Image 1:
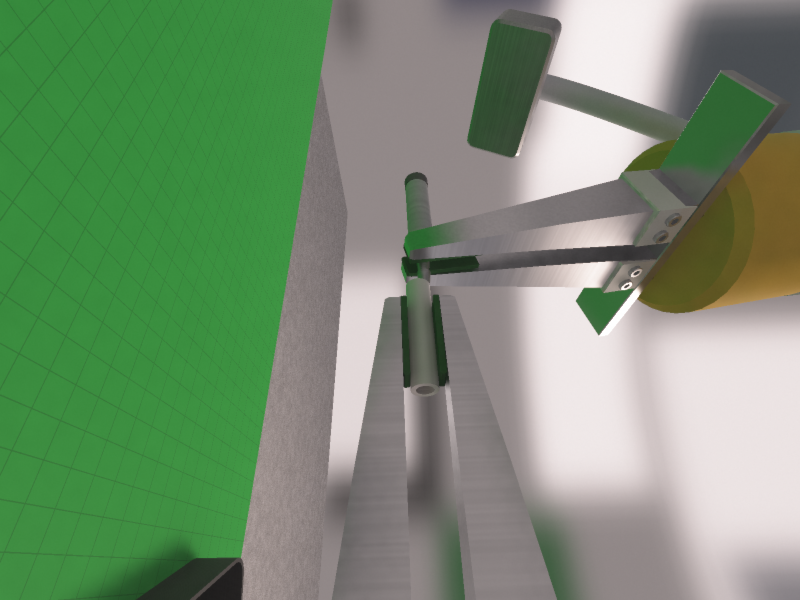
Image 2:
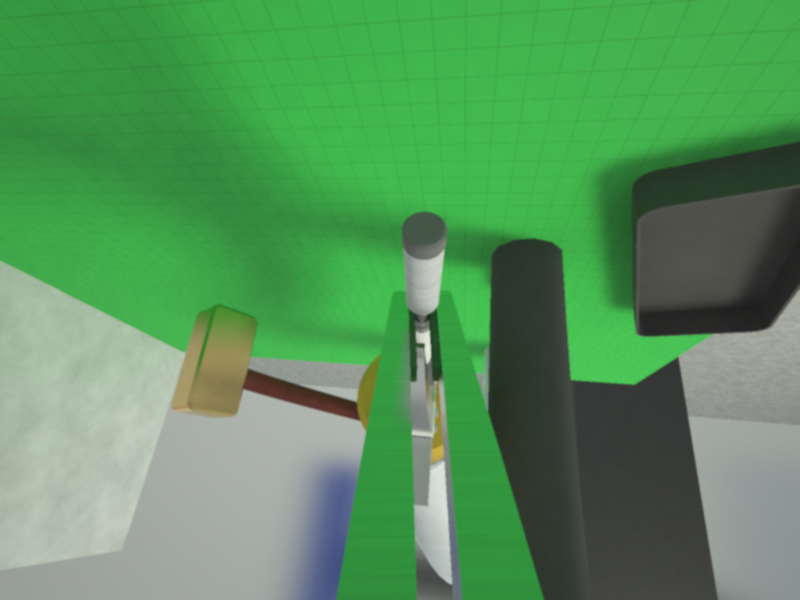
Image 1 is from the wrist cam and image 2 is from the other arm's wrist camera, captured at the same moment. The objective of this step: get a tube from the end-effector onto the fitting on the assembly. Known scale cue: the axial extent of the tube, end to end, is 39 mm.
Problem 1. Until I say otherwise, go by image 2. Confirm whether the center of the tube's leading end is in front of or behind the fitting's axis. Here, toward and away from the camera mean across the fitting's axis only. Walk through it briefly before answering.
Image 2: leading end at [421, 322], fitting at [421, 328]
Image 1: leading end at [417, 285], fitting at [424, 284]
Let g be the gap along the axis, d the offset away from image 2's camera, and s the offset to the right in image 2
s ≈ 0.1 mm
In image 2 it looks -2.1 mm out along the axis: 0.36 g - 0.93 d = -2.1
In image 1 it looks 0.1 mm out along the axis: 0.76 g - 0.08 d + 0.65 s = 0.1
Solving: g = 0.3 mm, d = 2.4 mm
Answer: behind
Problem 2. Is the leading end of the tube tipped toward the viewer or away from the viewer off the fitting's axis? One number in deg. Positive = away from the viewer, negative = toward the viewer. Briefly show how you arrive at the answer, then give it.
Leading end at [421, 322]
20 mm back along its center line: [421, 341]
If it were straight, that would be at [421, 341]
The difference has a component of 0.0 px away from the viewer
At about 2.45 px/mm, that's 0.0 / 2.45 = 0.0 mm
Its back end leans asin(0.0 / 20) = 0° that way
Answer: 0
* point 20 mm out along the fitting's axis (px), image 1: [428, 332]
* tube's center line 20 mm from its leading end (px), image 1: [421, 334]
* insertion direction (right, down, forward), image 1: [-0.03, -0.78, 0.62]
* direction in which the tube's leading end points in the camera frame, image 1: [-0.03, -0.78, 0.62]
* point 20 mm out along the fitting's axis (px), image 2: [420, 347]
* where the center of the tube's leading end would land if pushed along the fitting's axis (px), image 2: [421, 321]
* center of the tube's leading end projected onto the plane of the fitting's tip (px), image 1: [417, 284]
